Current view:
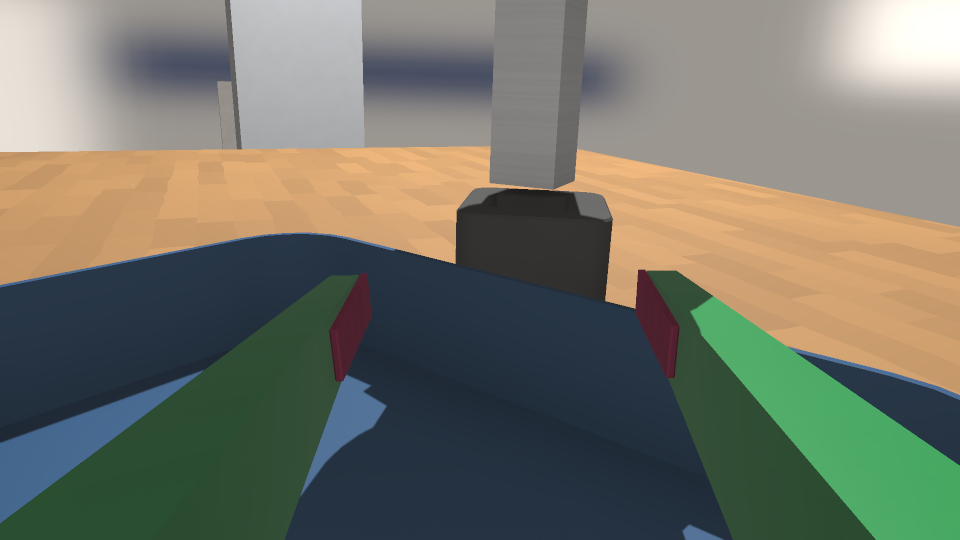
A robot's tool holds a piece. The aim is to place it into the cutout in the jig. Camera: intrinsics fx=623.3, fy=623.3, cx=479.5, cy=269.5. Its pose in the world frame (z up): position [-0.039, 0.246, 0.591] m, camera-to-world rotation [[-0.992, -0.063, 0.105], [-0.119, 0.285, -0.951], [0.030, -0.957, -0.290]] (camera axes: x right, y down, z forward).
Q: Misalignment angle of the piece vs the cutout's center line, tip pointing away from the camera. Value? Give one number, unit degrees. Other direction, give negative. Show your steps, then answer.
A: If it were straight, the piece would be seen about 81° from end-on
It's seen about 81° from end-on
Its top leans 81 - 81 = 0°
Answer: 0

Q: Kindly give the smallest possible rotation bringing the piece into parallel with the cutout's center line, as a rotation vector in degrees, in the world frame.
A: [0, 0, 0]

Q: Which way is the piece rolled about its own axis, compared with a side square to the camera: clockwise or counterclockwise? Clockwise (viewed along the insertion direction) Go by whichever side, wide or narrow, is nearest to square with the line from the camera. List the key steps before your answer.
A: Across its tip, its midline runs from (502, 178) to (564, 185)
Square to the camera, that would run from (500, 180) to (566, 183)
So it's rolled about 21° clockwise
Answer: clockwise

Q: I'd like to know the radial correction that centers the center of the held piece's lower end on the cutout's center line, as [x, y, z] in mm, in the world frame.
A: [0.1, 22.9, 0.0]

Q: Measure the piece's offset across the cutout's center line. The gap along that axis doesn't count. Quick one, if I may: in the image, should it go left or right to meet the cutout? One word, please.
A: left

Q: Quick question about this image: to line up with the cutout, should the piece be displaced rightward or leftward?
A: It should be displaced leftward.

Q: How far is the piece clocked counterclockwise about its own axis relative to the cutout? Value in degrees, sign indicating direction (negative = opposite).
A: -19

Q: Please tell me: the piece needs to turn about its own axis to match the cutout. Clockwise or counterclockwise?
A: counterclockwise

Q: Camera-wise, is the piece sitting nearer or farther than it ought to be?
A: farther

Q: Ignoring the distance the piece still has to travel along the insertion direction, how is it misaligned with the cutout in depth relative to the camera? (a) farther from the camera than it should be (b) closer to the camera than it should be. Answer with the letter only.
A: a
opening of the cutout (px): (530, 201)
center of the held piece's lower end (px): (533, 182)
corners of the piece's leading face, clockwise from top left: (489, 183), (515, 175), (574, 180), (553, 189)
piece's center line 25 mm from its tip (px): (535, 131)
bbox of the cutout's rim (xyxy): [490, 193, 567, 210]
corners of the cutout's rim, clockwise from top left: (497, 193), (566, 196), (567, 210), (490, 206)
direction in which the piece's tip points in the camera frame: [-0.03, 0.96, 0.29]
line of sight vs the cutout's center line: 80 degrees
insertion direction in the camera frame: [-0.03, 0.96, 0.29]
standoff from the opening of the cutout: 5.7 mm
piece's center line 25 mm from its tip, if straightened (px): (535, 131)
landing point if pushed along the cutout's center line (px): (532, 193)
